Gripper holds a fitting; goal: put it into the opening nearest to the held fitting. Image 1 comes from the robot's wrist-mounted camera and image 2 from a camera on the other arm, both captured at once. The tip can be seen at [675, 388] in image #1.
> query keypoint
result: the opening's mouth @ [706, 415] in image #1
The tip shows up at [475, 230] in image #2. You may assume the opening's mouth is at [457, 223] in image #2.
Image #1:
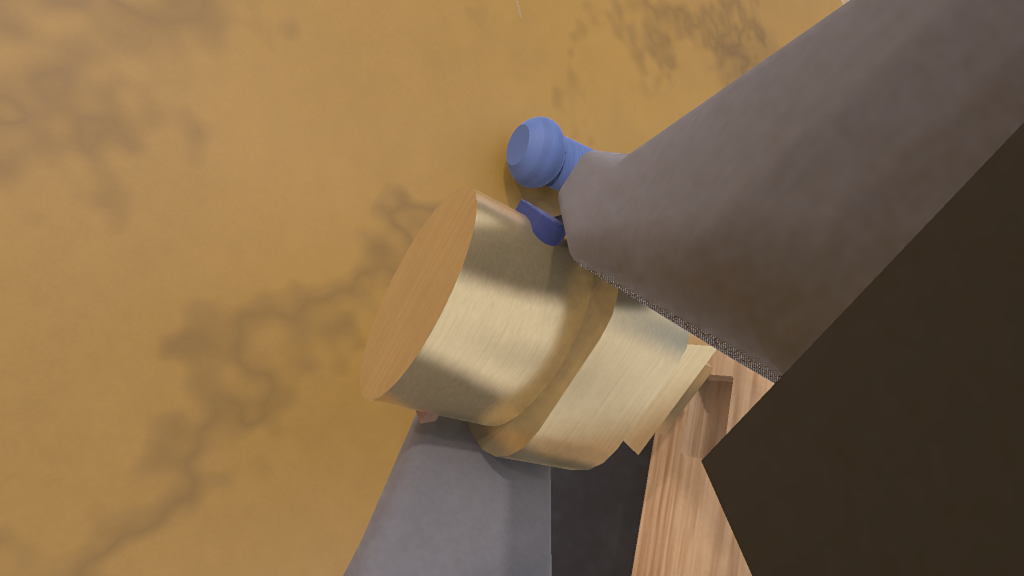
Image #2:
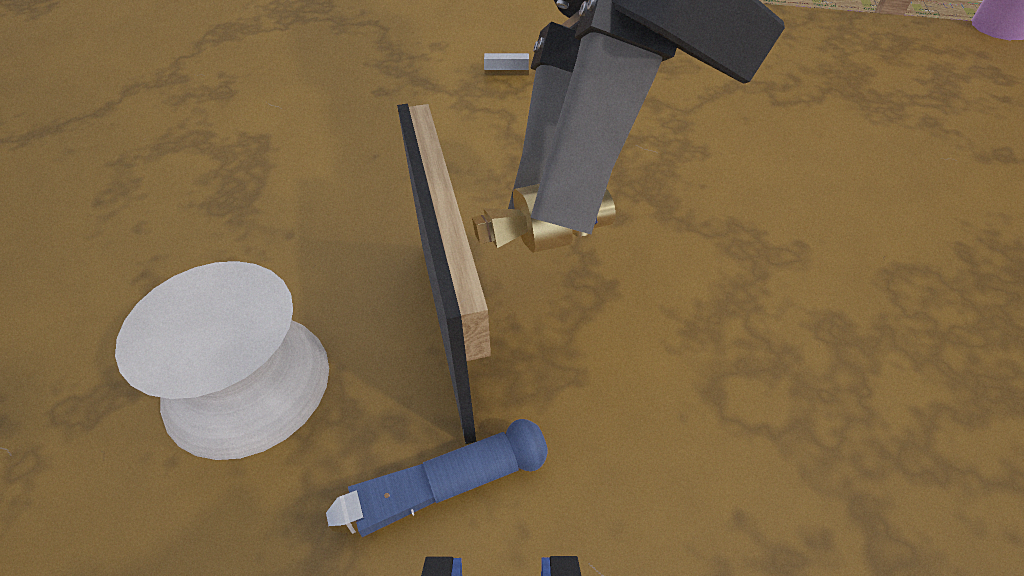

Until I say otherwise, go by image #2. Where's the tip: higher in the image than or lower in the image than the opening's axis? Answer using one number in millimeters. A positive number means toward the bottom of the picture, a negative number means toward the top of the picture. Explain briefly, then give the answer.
Tip at [475, 230], opening at [457, 223]
Gap along the axis ≈ 6.6 mm
Pushed straight in, it lands at [459, 233]
Its miss has a component of 10.1 px toward the bottom of the picture
Scale that way ≈ 2.59 px/mm
Offset = 10.1 / 2.59 = 3.9 mm
So: +3.9

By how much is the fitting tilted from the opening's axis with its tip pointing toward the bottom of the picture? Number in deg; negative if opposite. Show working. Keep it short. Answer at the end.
Tip at [475, 230]
50 mm back along its center line: [597, 204]
If it were straight, that would be at [596, 208]
The difference has a component of 3.4 px toward the top of the picture
At about 2.5 px/mm, that's 3.4 / 2.5 = 1.4 mm
Its tail end leans asin(1.4 / 50) = 2° that way, so its tip points toward the bottom of the picture
So: +2

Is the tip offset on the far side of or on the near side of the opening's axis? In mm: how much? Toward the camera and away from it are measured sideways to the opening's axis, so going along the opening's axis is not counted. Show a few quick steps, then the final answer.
Image #2: tip at [475, 230], opening at [457, 223]
Image #1: tip at [675, 388], opening at [706, 415]
Let g be the gap along the axis, d the offset away from image #2's camera, and s the offset downward in image #2
s ≈ 3.9 mm
In image #2 it looks 6.6 mm out along the axis: 1.0 g - 0.08 d = 6.6
In image #1 it looks -2.9 mm across the axis (down is positive): 0.8 d - 0.6 s = -2.9
Solving: g = 6.5 mm, d = -0.7 mm
So: near side, 0.7 mm

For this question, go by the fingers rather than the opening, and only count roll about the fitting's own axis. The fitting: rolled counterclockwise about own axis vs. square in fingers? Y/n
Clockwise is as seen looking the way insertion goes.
yes

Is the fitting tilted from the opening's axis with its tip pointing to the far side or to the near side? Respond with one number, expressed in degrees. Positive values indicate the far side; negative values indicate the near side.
+1

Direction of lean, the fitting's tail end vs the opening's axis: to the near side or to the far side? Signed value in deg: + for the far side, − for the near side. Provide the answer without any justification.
-1

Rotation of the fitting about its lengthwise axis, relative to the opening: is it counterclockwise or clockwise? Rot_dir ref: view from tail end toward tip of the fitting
clockwise

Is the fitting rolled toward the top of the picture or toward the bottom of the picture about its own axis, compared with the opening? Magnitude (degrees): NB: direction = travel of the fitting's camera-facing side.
up, 32 degrees

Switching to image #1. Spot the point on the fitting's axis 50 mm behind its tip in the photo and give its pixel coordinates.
[429, 300]

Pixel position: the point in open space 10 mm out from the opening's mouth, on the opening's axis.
[670, 404]

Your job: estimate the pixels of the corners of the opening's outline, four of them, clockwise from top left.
[692, 373], [733, 376], [722, 463], [680, 453]

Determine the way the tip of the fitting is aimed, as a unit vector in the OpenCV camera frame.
[0.78, 0.31, 0.55]

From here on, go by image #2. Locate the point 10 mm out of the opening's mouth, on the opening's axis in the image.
[482, 219]

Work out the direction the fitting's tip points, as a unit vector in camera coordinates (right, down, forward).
[-0.97, 0.22, -0.13]

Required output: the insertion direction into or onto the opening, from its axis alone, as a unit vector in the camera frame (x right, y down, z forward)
[-0.97, 0.19, -0.15]

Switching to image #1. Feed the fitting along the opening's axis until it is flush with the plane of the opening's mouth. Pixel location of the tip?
[697, 396]
